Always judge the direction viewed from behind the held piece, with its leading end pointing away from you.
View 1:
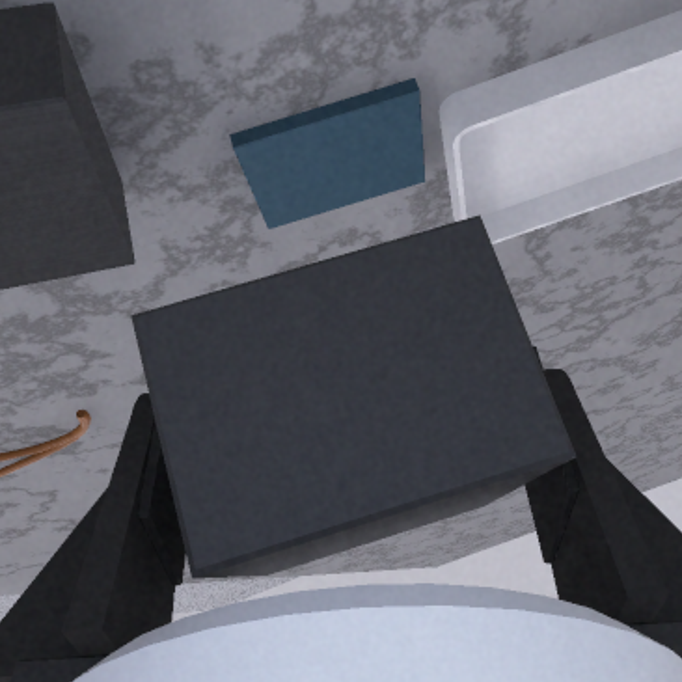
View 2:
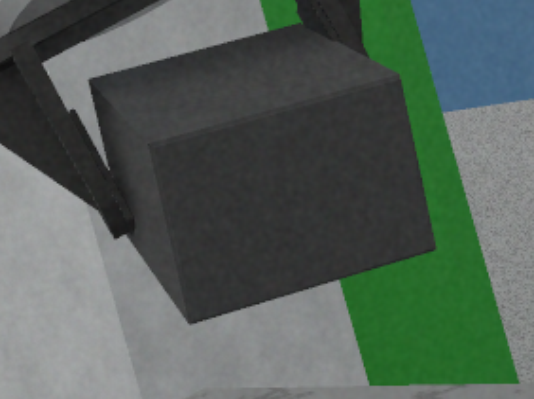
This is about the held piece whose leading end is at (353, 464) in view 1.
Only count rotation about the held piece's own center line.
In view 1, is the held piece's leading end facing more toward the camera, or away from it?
away
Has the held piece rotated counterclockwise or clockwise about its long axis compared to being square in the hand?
counterclockwise
